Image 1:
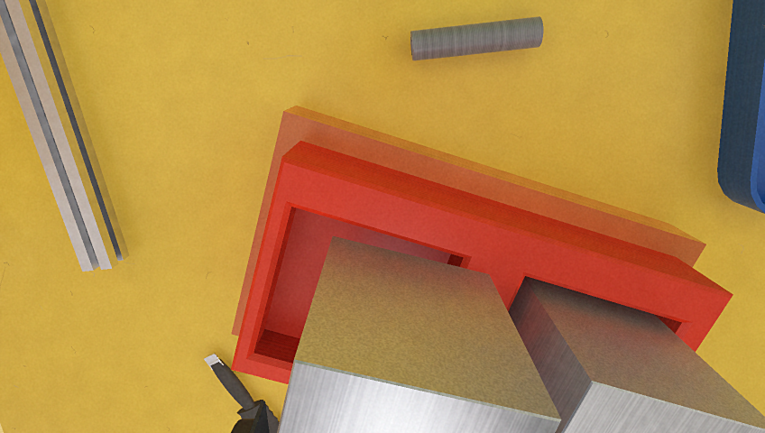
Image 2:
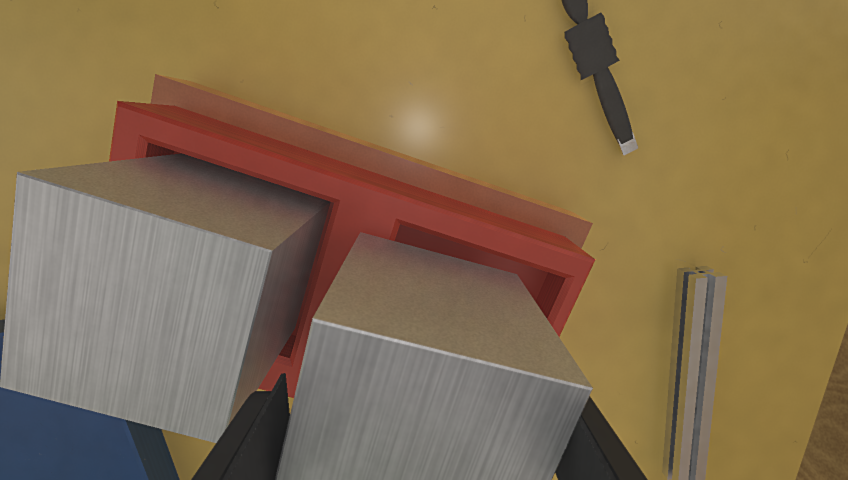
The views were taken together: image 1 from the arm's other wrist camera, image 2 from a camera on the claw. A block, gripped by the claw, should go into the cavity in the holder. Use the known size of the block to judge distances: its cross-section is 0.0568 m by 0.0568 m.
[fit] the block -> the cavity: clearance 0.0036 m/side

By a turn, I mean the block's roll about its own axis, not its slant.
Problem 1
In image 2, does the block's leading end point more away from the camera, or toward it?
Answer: away
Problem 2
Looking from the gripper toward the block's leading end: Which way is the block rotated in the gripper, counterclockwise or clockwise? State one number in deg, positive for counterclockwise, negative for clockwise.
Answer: -15.8
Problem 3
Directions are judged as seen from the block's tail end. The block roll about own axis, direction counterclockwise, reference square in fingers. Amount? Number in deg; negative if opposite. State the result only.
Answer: -15.8
